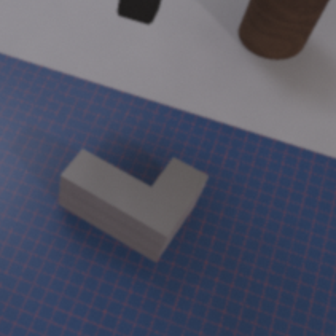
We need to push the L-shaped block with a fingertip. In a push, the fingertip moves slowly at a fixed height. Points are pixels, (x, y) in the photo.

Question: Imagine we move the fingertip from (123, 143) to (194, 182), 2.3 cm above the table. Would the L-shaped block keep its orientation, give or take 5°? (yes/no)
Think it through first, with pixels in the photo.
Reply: In the photo, it goes mostly right.
The center of mass is at (134, 203). Projected to the push's height, it's at (135, 198).
The push's line passes above the center of mass.
Pushing right, above the center of mass, turns it clockwise.
Answer: no
